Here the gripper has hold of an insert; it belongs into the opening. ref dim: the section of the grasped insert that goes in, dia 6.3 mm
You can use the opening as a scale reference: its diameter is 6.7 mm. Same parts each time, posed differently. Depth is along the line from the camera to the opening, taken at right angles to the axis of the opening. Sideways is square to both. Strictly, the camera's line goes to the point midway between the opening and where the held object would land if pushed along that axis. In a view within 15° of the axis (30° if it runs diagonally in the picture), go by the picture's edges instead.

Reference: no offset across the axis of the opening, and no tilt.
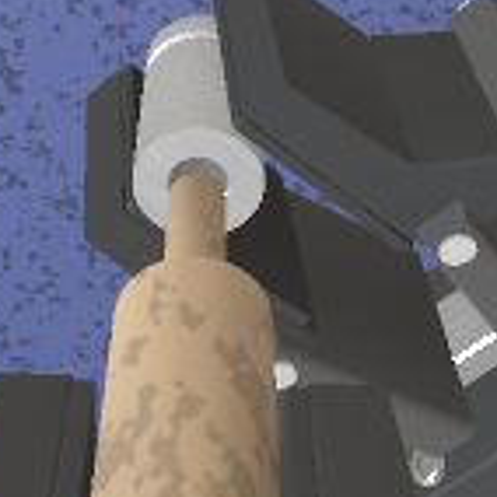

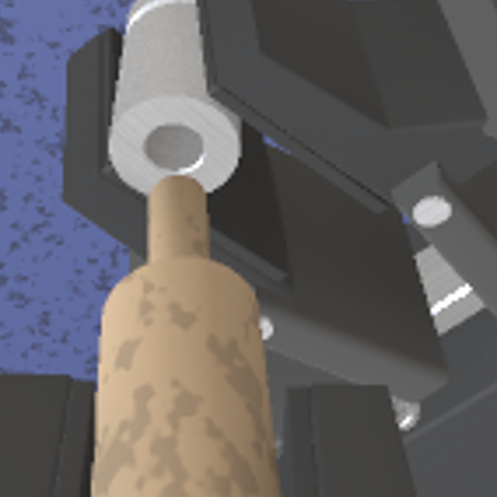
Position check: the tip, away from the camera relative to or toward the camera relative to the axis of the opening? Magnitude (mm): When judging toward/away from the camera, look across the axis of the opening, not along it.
Away, 3.1 mm
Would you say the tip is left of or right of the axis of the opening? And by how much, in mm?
Right, 0.7 mm
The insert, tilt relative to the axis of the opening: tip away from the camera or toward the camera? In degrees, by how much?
Away, 4°
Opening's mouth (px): [174, 149]
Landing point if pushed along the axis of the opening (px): [179, 170]
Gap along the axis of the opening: 3.9 mm

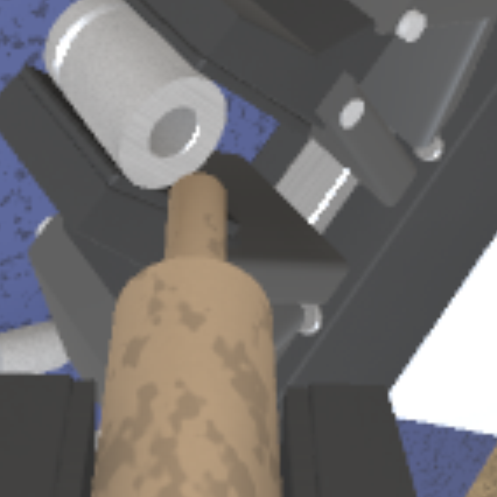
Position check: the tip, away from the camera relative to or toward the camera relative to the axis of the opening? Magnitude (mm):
Toward, 2.0 mm
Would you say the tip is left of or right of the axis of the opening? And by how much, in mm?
Left, 2.5 mm
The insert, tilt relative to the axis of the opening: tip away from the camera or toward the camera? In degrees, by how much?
Away, 19°
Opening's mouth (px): [174, 133]
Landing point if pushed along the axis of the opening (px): [151, 139]
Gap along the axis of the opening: 10.7 mm

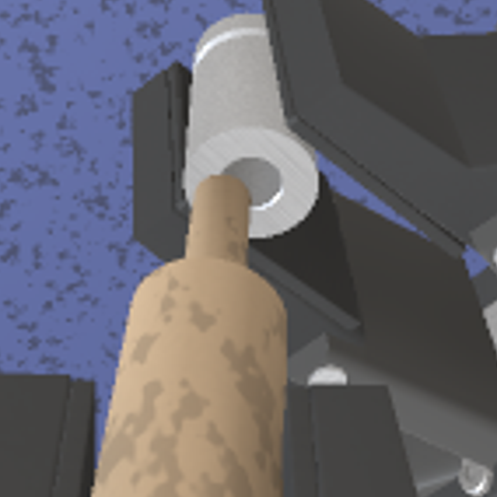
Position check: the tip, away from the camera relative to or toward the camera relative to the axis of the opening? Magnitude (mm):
Away, 1.5 mm
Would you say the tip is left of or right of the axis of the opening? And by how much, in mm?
Left, 3.1 mm
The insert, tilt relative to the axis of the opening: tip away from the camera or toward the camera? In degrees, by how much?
0°
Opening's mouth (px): [251, 183]
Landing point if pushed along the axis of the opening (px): [223, 194]
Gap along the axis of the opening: 0.3 mm
